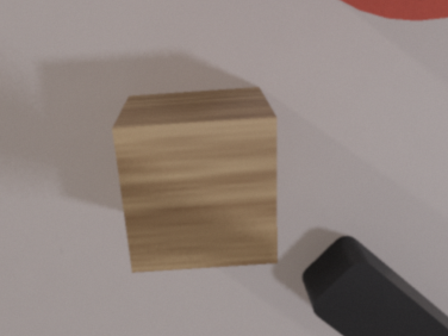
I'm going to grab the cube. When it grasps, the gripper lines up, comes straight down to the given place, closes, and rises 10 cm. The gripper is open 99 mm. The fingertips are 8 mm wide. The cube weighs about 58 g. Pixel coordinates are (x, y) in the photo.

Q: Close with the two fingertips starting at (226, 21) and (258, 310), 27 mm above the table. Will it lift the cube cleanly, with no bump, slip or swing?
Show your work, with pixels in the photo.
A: Way in: clear.
The fingers overlap it by 19 mm from their tips.
Width at the pads: 46 mm
Once gripped, the pads press on it about 5° from head-on.
Weight: about 58 g
Center of mass: (198, 174), 15 mm horizontally from the middle of where it's gripped
The pads can hold that.
Answer: Yes.
